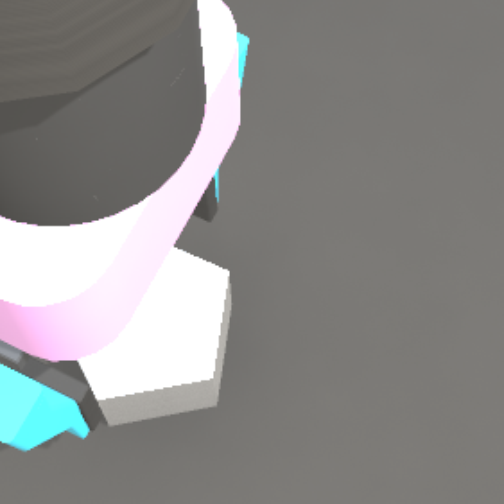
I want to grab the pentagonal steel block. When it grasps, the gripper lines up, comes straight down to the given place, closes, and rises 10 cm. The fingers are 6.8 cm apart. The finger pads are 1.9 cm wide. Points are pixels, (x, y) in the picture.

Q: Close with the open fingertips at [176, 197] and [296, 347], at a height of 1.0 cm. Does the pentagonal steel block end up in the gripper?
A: No.
